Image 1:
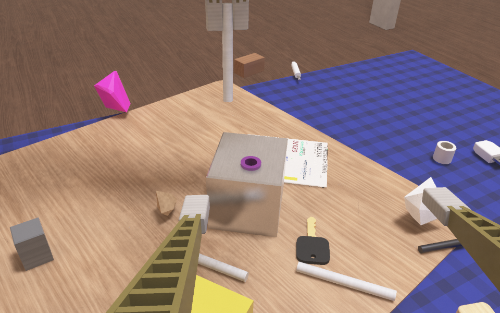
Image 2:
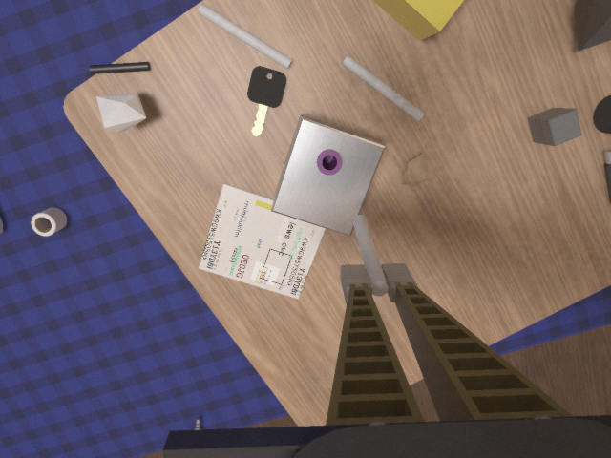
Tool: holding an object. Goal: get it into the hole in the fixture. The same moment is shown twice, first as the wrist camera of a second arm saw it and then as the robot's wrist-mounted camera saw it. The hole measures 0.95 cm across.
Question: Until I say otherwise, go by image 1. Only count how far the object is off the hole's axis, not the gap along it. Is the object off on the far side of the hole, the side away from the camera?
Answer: Yes
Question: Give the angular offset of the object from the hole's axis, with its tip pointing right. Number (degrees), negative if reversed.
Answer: 0
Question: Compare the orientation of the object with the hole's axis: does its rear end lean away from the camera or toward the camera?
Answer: away
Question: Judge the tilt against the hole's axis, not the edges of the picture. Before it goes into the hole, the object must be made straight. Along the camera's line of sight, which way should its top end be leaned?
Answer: Toward the camera
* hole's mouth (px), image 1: [250, 162]
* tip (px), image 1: [227, 100]
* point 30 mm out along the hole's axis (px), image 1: [252, 128]
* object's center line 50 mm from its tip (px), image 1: [227, 32]
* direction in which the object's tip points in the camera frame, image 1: [-0.02, 0.88, 0.47]
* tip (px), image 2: [359, 220]
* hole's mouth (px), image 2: [329, 162]
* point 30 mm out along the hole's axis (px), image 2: [333, 170]
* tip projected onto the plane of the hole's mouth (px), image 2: [350, 203]
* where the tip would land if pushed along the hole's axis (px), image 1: [228, 144]
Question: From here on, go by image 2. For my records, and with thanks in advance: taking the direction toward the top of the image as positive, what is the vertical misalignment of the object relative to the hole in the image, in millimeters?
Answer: -26 mm
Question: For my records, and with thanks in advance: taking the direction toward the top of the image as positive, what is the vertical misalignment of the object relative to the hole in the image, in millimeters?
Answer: -26 mm
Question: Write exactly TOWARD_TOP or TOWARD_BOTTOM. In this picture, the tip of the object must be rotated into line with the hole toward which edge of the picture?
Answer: TOWARD_BOTTOM
